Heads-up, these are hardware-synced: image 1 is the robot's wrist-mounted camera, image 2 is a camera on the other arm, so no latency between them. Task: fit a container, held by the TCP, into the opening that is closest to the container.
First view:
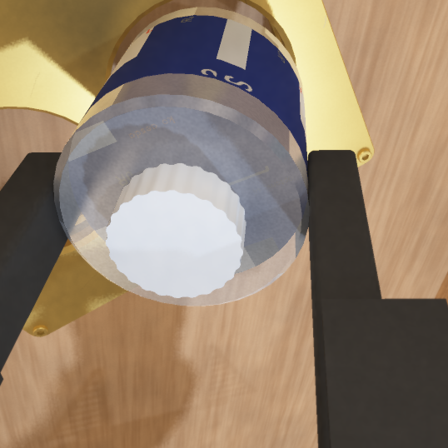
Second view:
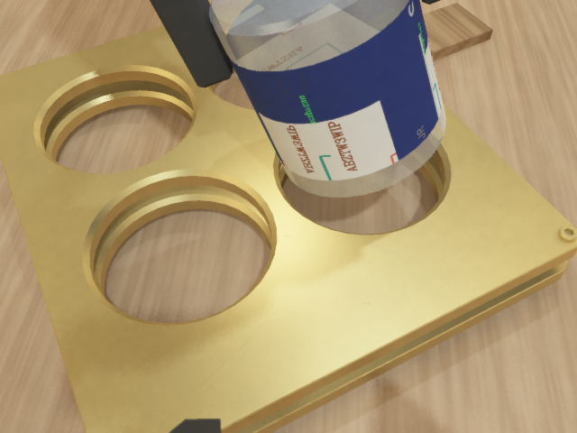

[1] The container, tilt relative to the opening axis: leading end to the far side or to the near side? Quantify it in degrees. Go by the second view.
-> 2° to the near side
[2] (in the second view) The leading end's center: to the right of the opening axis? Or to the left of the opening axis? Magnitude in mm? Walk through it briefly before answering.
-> Leading end at (362, 139), opening at (361, 164)
Gap along the axis ≈ 11.9 mm
Pushed straight in, it lands at (360, 161)
Its miss has a component of 1.3 px left
Scale that way ≈ 2.48 px/mm
Offset = 1.3 / 2.48 = 0.5 mm
Answer: 0.5 mm left
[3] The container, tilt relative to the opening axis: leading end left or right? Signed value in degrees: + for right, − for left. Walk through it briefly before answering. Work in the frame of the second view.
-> Leading end at (362, 139)
50 mm back along its center line: (322, 29)
If it were straight, that would be at (373, 28)
The difference has a component of 50.4 px left
At about 3.02 px/mm, that's 50.4 / 3.02 = 16.7 mm
Its back end leans asin(16.7 / 50) = 20° that way, so its leading end points right
Answer: 20
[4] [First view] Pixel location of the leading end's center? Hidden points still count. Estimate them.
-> (212, 101)
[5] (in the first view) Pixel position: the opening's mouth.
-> (205, 90)
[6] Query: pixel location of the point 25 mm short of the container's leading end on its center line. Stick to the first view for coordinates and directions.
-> (203, 134)
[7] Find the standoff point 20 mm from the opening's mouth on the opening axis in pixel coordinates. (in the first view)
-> (218, 118)
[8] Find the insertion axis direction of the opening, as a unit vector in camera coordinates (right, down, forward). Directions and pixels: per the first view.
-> [-0.31, -0.67, 0.67]
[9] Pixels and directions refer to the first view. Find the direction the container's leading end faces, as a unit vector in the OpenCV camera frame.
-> [0.00, -0.62, 0.79]
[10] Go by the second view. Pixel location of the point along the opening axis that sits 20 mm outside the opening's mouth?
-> (364, 128)
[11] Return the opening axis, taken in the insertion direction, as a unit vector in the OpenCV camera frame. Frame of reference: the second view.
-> [0.03, 0.63, 0.78]
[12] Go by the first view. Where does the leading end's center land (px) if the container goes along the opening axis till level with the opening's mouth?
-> (204, 85)
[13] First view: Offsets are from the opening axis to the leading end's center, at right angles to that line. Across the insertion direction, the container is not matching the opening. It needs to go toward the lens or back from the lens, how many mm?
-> Back from the lens, 1.9 mm.
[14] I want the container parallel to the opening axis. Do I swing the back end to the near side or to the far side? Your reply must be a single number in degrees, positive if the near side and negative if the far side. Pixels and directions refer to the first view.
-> -12
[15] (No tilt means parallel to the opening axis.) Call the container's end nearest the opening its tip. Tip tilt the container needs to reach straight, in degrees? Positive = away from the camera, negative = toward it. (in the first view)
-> -12°
